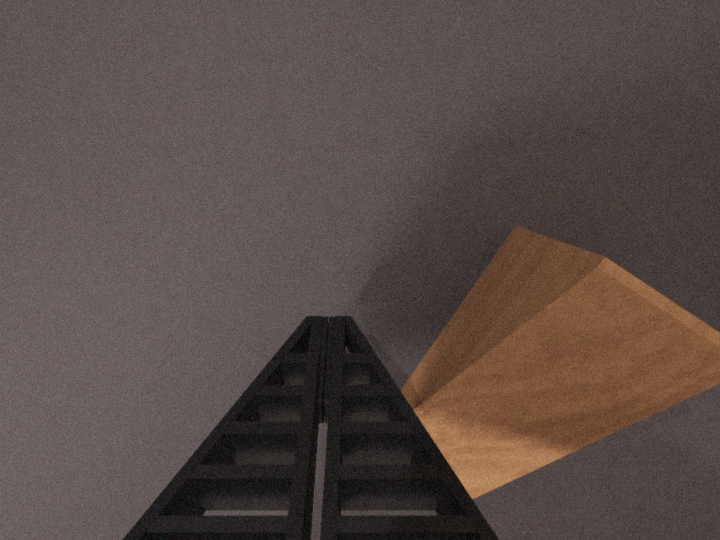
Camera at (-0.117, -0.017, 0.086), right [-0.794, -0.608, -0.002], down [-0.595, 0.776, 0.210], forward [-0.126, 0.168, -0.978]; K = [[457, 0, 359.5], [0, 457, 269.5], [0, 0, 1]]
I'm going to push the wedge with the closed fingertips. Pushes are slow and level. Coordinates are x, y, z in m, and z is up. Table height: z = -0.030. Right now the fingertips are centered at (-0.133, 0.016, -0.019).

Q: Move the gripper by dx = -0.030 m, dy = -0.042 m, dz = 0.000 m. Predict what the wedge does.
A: It slides, and turns clockwise by about 30° (seen from above).

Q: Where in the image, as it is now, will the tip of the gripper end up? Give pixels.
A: (537, 264)
